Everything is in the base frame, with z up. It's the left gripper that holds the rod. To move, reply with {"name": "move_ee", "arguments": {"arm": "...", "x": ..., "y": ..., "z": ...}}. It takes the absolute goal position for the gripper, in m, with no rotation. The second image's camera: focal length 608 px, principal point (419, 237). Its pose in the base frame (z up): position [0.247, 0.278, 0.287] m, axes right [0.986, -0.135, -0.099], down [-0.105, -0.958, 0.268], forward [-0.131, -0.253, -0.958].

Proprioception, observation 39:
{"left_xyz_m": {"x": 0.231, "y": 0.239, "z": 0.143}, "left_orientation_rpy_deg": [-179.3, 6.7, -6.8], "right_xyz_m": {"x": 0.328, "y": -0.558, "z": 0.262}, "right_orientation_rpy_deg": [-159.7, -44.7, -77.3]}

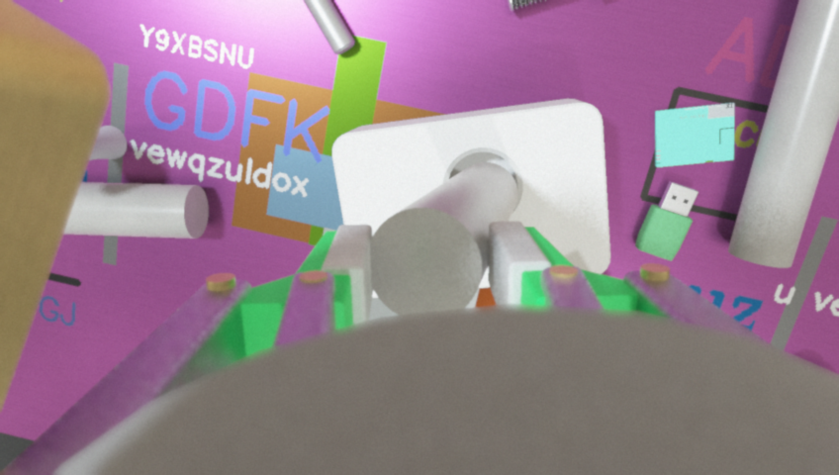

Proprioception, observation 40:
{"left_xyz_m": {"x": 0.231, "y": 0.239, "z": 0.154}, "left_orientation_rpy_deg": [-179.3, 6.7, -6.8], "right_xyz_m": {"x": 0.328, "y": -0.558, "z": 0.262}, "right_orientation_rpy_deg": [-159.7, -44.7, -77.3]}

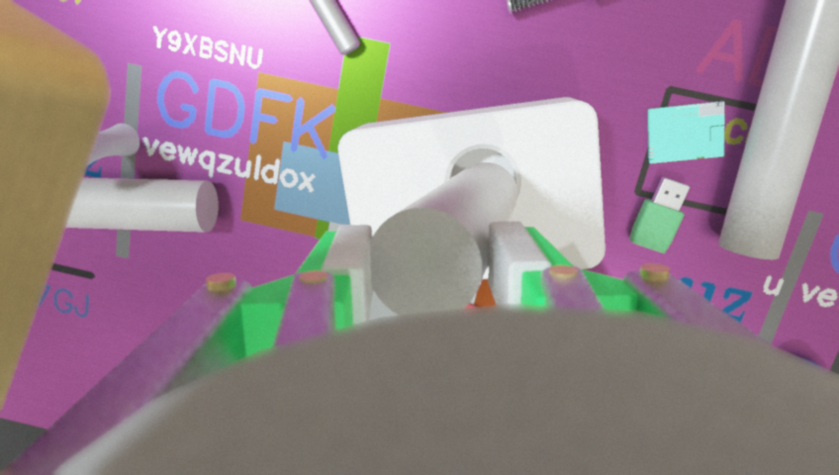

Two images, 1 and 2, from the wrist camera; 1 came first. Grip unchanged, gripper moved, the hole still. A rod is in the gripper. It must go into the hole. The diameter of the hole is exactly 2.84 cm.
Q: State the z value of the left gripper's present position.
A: 0.154

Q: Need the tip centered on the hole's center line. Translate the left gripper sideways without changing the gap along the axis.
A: {"name": "move_ee", "arguments": {"arm": "left", "x": 0.230, "y": 0.240, "z": 0.154}}
